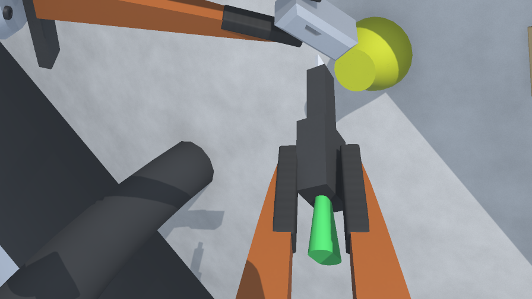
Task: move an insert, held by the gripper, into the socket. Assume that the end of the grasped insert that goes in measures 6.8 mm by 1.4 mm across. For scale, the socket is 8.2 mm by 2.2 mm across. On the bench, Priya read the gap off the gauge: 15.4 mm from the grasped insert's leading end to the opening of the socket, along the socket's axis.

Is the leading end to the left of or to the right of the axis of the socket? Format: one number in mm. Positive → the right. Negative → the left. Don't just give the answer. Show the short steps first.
Leading end at (320, 60), socket at (312, 31)
Gap along the axis ≈ 15.4 mm
Pushed straight in, it lands at (318, 31)
Its miss has a component of 6.0 px to the right
Scale that way ≈ 2.59 px/mm
Offset = 6.0 / 2.59 = 2.3 mm
Answer: 2.3
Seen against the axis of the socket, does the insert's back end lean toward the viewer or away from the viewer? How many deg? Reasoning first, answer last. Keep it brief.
If it were straight, the insert would be seen about 46° from end-on
It's seen about 45° from end-on
Its back end leans 46 - 45 = 1° toward the viewer, so its leading end points away from the viewer
Answer: 1 degree toward
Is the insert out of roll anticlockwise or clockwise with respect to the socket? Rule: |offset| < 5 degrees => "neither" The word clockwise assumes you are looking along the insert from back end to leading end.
Clockwise
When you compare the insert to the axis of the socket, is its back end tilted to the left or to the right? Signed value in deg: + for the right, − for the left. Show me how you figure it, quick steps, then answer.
Leading end at (320, 60)
50 mm back along its center line: (322, 176)
If it were straight, that would be at (327, 178)
The difference has a component of 4.1 px to the left
At about 3.26 px/mm, that's 4.1 / 3.26 = 1.3 mm
Its back end leans asin(1.3 / 50) = 1° that way, so its leading end points to the right
Answer: -1
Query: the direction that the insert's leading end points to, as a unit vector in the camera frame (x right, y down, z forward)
[0.05, -0.83, 0.55]
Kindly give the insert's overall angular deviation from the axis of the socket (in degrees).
2
